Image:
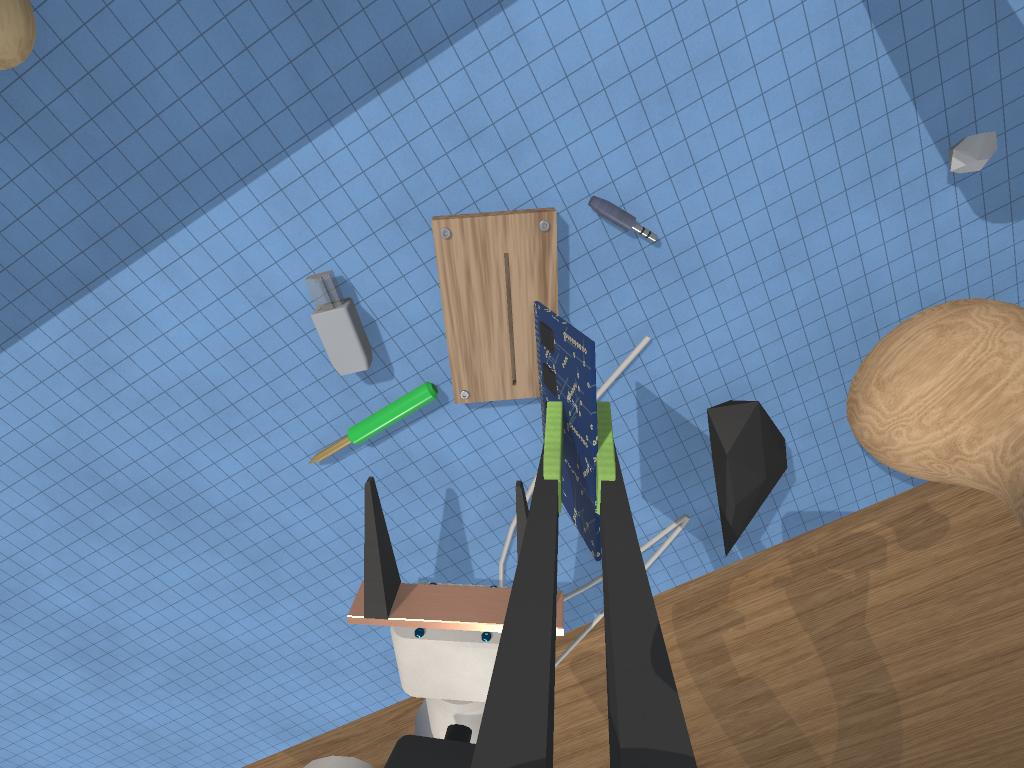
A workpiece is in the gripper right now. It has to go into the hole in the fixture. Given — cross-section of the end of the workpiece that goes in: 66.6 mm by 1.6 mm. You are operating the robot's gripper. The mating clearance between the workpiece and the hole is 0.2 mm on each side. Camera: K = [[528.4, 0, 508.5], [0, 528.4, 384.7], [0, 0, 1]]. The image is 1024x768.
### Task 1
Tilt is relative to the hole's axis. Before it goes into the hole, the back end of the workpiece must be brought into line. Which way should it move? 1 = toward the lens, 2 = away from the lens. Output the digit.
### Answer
2
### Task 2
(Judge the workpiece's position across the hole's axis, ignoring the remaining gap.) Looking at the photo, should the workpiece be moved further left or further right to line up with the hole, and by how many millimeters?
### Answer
Further left, 6.8 mm
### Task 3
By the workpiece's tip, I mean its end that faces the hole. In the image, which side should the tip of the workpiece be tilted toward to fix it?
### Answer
Right
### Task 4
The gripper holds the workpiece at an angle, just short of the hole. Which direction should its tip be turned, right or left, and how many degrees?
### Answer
Right, 10.9 degrees
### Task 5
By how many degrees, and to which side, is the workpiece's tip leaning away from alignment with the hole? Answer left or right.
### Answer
10.9 degrees, left
